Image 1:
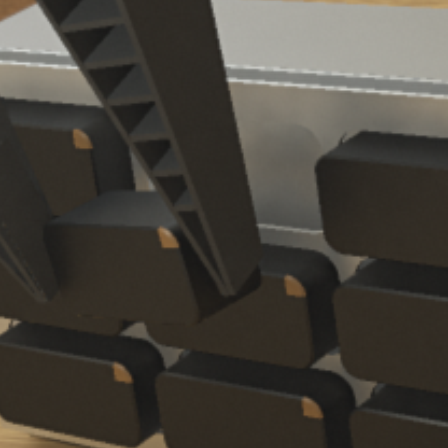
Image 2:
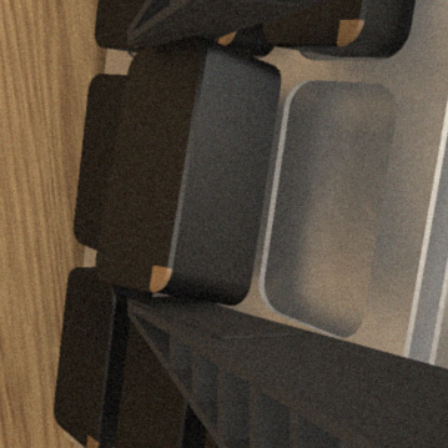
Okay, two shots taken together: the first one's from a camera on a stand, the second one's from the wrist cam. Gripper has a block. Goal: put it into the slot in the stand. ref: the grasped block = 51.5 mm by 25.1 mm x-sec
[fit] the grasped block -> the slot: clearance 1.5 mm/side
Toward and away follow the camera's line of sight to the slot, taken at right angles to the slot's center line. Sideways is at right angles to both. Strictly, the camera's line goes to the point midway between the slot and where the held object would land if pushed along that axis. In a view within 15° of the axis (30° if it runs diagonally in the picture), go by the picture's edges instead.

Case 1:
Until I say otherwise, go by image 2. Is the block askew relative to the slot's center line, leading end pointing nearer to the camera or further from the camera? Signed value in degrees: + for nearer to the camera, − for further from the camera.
+1
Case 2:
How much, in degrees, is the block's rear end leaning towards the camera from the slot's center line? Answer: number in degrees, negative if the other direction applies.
-1
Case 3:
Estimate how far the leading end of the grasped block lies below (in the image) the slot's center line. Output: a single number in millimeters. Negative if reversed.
-4.4
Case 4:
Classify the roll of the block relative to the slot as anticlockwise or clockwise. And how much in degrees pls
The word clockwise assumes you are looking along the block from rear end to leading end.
Anticlockwise, 9°
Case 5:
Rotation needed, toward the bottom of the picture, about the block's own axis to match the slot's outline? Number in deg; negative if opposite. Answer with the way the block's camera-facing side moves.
+9
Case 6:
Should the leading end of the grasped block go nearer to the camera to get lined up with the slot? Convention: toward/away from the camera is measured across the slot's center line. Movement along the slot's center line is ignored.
Yes
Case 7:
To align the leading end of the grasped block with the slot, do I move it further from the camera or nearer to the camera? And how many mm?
Nearer, 9.5 mm
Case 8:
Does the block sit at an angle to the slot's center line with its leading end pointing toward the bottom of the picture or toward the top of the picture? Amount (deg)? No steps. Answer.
Down, 11°
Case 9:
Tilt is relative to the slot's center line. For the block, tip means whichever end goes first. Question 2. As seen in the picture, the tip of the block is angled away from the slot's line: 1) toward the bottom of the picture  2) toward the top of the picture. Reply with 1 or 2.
1
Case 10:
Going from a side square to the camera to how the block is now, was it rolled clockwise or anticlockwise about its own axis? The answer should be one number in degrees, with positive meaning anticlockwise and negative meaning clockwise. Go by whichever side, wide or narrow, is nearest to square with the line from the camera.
+11
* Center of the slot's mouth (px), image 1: [232, 171]
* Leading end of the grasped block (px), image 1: [182, 238]
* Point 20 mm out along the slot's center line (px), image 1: [184, 201]
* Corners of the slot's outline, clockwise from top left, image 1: [136, 109], [319, 126], [333, 236], [153, 213]
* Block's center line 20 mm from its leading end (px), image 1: [121, 271]
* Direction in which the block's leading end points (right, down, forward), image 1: [0.77, -0.40, 0.50]
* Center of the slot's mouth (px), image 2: [321, 205]
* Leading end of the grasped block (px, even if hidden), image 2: [223, 183]
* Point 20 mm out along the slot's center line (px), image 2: [256, 204]
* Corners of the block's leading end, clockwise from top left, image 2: [203, 79], [283, 64], [247, 306], [169, 290]
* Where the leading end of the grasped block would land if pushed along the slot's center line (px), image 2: [287, 185]
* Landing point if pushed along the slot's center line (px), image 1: [229, 208]
